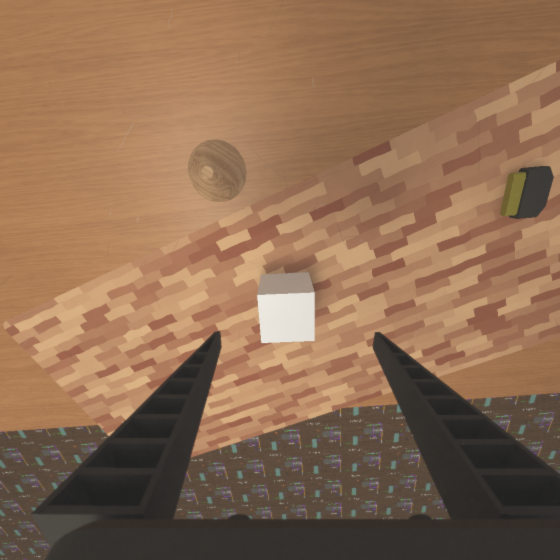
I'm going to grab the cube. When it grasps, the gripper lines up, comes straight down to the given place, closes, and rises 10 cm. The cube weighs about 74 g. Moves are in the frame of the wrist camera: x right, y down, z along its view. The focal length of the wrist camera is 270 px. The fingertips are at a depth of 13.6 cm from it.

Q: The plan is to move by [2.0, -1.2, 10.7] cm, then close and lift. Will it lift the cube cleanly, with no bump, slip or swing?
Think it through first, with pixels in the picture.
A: Open fingertips: [269, 299] and [354, 300]
Their height above the table: 1.0 cm
Way in: a finger hits the cube at [265, 323].
Answer: No

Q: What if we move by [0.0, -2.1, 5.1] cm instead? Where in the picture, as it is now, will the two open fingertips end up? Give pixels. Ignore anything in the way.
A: [237, 293] and [348, 293]

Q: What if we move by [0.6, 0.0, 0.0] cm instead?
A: [233, 339] and [386, 339]
